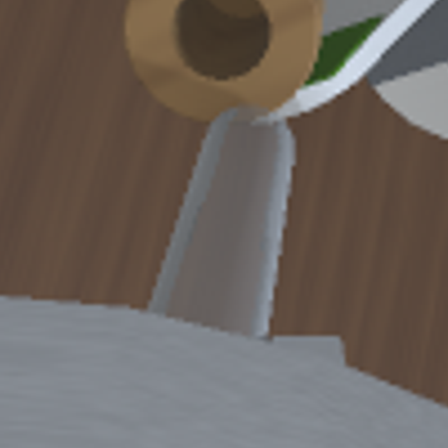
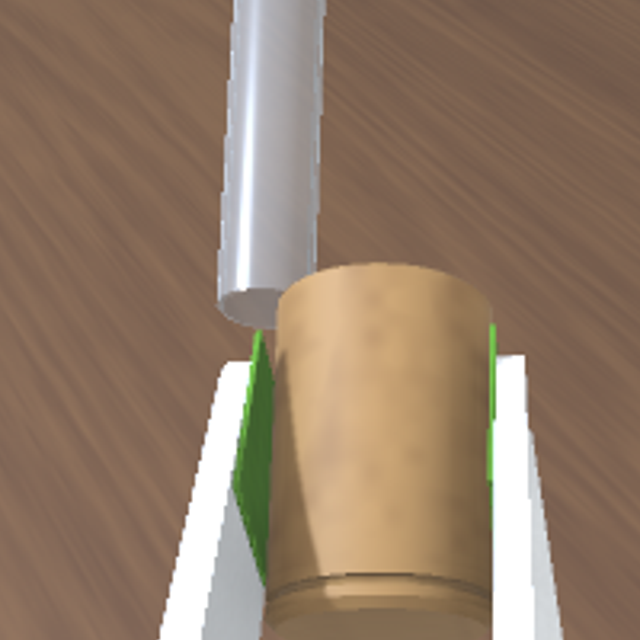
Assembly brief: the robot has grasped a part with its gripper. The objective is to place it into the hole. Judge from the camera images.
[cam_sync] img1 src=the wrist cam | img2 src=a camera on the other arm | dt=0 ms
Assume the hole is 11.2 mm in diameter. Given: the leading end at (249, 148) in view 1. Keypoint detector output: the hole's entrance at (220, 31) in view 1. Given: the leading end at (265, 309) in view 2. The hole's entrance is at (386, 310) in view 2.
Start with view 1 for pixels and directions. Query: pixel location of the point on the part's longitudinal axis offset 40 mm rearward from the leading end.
(213, 297)
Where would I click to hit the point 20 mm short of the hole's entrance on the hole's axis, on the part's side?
(200, 81)
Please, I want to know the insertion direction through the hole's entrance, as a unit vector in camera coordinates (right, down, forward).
[0.04, -0.37, 0.93]
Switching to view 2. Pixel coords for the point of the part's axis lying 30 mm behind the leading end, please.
(276, 67)
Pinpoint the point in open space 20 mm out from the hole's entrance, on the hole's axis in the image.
(388, 142)
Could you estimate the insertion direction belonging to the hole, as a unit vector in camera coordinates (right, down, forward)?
[0.03, 0.95, -0.31]
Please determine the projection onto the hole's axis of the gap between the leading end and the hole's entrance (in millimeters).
1.8 mm
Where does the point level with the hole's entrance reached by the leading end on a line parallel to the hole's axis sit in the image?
(265, 324)
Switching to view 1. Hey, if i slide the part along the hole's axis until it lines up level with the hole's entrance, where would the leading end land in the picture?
(250, 143)
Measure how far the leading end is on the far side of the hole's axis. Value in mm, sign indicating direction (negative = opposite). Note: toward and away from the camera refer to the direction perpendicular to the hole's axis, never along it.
11.5
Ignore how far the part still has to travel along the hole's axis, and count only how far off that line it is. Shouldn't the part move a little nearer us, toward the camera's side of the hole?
Yes
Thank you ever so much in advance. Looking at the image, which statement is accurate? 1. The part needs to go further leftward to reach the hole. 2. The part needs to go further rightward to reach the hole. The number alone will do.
1
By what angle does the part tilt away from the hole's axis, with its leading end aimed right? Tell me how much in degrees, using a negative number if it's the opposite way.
0
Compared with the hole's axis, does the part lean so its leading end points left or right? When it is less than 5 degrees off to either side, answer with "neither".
neither
